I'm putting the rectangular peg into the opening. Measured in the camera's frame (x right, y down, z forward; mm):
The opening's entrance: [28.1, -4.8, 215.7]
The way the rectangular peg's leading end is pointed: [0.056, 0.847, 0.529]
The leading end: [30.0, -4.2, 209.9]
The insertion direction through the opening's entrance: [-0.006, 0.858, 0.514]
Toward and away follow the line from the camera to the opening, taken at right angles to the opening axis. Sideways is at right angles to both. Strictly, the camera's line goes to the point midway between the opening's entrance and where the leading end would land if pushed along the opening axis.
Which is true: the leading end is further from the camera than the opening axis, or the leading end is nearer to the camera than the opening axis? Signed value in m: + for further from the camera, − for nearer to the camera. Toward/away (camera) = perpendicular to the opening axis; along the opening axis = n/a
-0.0048
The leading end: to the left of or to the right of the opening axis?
Right
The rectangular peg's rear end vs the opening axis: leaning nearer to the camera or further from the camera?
Nearer
